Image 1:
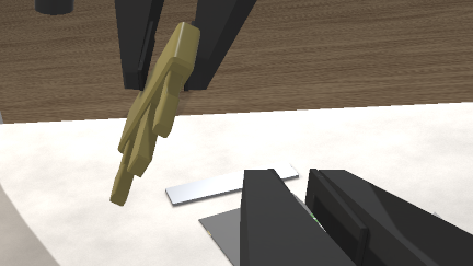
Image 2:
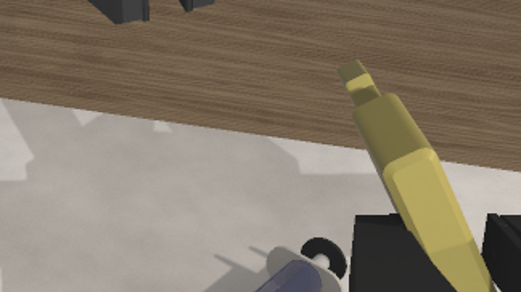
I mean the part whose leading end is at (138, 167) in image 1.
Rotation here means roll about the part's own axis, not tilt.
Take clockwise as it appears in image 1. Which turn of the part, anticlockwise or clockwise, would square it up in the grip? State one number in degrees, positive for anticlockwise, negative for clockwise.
+29
